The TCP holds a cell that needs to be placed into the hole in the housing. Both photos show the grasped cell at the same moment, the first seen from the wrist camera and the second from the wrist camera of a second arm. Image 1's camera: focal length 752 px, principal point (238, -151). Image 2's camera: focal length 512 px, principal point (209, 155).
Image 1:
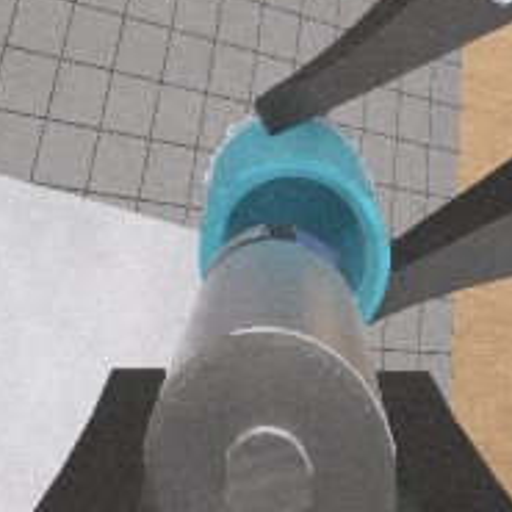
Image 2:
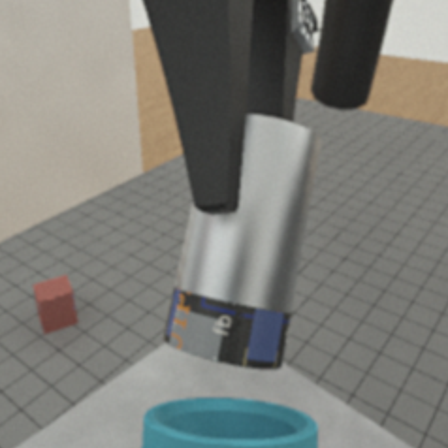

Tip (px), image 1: (277, 309)
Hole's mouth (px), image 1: (293, 256)
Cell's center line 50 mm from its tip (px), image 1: (268, 474)
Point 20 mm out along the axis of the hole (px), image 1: (299, 315)
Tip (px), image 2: (221, 352)
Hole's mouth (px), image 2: (230, 416)
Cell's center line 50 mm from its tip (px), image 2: (265, 131)
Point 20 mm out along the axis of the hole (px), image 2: (232, 312)
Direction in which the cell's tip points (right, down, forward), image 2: [-0.21, 0.96, -0.20]
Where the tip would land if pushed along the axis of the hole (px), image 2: (219, 410)
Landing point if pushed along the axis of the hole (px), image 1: (276, 276)
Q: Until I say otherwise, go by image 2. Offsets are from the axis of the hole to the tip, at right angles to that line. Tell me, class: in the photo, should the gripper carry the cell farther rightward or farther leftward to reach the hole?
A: It should carry it farther rightward.
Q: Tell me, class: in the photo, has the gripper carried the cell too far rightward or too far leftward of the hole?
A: It has carried it too far leftward.
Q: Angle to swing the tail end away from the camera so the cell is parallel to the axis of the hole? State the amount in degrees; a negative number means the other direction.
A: 1
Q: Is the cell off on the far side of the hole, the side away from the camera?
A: Yes
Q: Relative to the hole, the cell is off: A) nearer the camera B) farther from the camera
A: B
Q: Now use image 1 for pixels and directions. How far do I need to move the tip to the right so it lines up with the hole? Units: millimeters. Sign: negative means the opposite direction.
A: 3
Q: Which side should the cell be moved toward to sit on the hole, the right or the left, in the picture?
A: right
